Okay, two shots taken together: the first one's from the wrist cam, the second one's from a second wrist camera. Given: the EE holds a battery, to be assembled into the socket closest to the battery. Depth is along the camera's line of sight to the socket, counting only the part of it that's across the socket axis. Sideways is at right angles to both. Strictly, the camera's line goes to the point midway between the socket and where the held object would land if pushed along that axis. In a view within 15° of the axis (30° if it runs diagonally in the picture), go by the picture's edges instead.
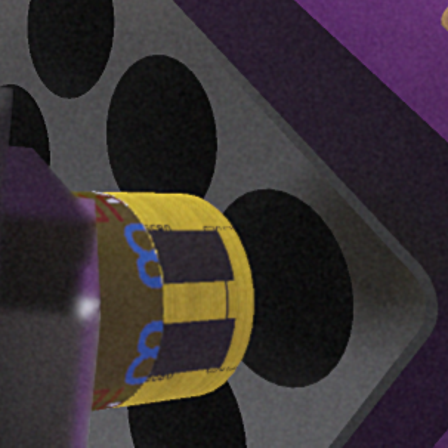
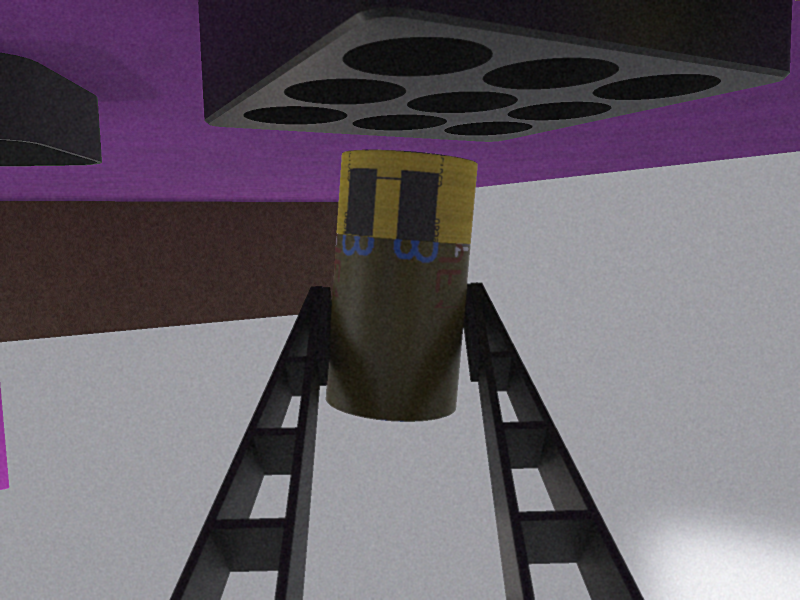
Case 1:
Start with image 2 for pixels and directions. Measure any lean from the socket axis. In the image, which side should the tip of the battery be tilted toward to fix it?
Left

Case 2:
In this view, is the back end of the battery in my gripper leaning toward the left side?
Yes

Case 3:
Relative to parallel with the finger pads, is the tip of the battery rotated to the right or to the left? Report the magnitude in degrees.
Right, 6°

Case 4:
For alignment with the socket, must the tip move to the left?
No

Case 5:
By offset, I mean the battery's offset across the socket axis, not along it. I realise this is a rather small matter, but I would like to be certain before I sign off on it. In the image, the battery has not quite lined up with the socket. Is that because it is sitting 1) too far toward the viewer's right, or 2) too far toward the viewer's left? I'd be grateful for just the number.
2
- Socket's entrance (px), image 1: (274, 286)
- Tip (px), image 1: (183, 292)
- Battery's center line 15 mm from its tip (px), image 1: (115, 296)
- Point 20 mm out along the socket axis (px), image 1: (196, 302)
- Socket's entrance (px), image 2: (417, 58)
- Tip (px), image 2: (409, 158)
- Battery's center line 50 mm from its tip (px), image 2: (394, 360)
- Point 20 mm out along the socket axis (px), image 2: (419, 144)
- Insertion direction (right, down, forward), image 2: [-0.02, -0.99, -0.10]
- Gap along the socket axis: 23 mm
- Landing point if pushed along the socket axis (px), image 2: (407, 59)
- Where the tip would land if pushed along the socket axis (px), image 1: (276, 274)

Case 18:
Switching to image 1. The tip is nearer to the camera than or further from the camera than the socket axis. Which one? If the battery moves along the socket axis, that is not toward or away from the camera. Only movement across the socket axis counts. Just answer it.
Nearer

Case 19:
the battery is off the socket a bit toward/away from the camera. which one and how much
toward, 1 mm
